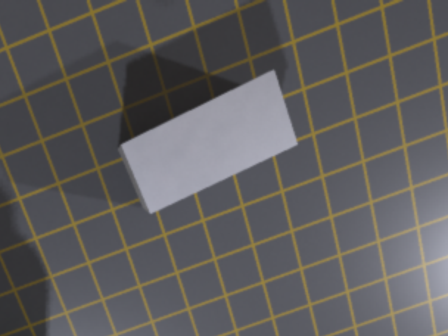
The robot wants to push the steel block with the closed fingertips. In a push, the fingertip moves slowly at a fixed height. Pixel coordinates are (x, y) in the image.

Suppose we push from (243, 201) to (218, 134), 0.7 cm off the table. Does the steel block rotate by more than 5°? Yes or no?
Yes
